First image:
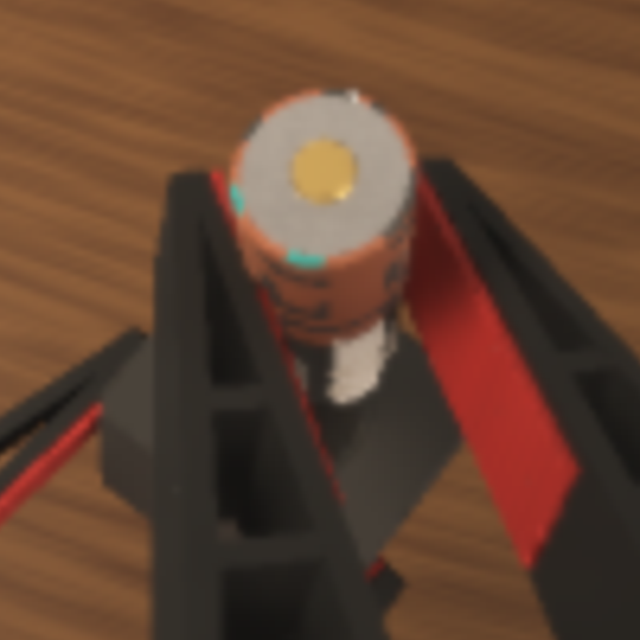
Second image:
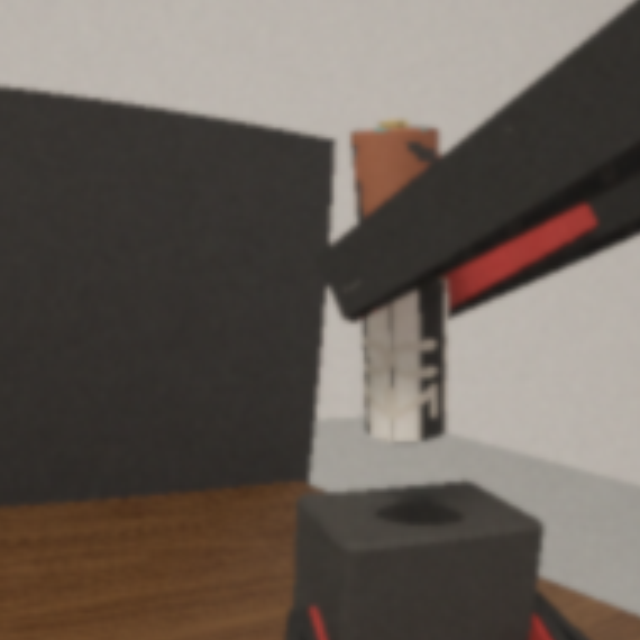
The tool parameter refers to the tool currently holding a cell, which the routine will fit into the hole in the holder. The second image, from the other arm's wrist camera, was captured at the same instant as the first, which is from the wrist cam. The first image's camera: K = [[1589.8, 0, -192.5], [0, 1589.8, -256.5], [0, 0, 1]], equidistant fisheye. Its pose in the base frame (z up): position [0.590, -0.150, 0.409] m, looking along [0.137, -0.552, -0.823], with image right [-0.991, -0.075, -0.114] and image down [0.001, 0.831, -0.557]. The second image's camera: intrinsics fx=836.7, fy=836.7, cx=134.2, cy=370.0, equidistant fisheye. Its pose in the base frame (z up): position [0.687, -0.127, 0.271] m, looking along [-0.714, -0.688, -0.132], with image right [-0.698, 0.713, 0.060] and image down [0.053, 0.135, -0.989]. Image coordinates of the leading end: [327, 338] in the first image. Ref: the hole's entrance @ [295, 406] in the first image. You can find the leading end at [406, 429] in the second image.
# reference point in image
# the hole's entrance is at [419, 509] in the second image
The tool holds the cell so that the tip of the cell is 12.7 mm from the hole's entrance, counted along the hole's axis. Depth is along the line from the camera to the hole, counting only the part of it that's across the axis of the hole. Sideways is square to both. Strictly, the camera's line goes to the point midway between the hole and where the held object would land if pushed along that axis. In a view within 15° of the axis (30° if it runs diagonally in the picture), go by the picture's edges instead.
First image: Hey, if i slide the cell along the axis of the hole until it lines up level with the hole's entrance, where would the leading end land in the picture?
[313, 369]
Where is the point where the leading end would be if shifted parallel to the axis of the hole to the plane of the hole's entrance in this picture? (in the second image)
[403, 502]
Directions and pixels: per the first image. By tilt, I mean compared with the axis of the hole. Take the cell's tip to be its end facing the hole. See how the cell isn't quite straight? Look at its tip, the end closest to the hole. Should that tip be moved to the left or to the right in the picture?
Left
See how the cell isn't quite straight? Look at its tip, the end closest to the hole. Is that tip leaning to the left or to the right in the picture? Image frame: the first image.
Right
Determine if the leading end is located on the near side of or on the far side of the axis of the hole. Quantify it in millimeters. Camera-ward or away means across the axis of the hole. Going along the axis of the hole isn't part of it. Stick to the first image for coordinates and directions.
Far side, 5 mm
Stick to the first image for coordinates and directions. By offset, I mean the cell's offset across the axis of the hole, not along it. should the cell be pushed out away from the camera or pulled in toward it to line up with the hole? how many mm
pulled in toward the camera, 5 mm
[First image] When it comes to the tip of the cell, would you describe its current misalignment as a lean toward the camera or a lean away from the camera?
Away
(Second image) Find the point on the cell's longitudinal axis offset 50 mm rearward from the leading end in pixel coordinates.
[394, 128]
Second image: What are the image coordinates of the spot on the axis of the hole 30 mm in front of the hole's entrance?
[426, 330]
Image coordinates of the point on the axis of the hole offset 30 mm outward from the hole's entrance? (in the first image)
[329, 333]
